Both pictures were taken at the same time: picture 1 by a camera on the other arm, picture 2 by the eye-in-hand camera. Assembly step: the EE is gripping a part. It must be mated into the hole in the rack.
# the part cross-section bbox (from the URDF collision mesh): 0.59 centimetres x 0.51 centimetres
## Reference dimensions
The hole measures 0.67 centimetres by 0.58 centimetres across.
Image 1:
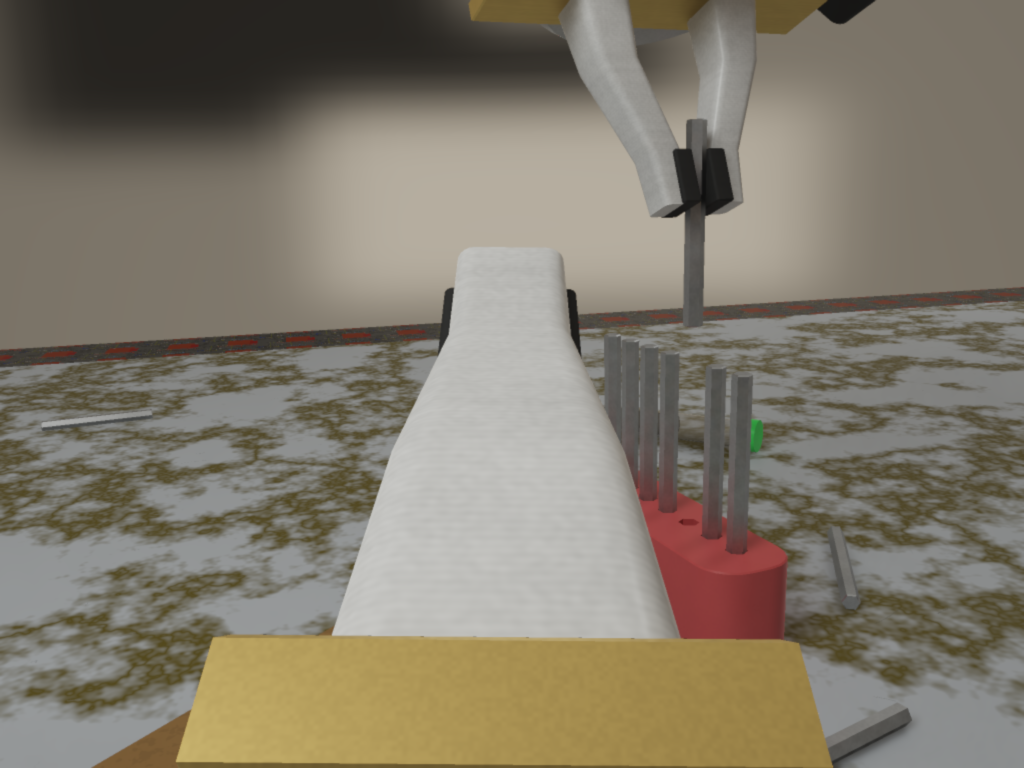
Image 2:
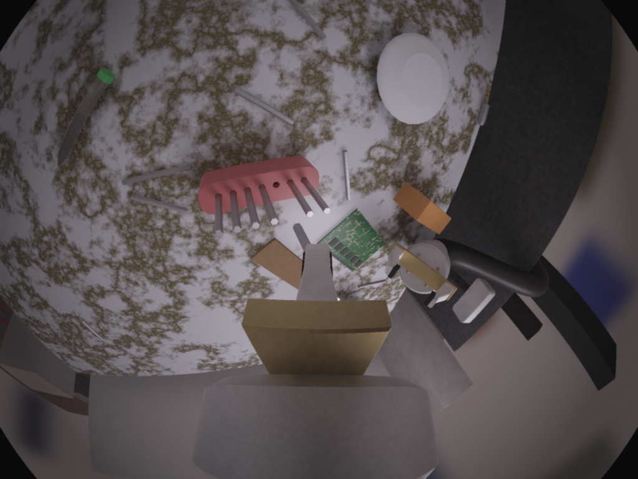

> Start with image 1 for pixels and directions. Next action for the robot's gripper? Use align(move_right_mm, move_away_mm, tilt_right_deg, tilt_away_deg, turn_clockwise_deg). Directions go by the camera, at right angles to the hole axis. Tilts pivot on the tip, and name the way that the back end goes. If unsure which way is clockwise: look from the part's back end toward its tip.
align(0.0, 0.0, 0, 0, 0)
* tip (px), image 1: x=692, y=326
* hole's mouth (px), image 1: x=688, y=522
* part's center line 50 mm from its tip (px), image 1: x=696, y=153
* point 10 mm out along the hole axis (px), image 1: x=689, y=492
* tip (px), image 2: x=296, y=226
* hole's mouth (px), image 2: x=276, y=184
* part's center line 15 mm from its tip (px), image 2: x=304, y=240
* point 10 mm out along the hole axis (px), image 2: x=278, y=189
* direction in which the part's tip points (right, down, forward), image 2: [-0.35, -0.60, 0.72]
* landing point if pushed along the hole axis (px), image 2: x=276, y=184
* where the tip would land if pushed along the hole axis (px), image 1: x=688, y=522

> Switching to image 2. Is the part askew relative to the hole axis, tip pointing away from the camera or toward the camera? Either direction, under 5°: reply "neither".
neither
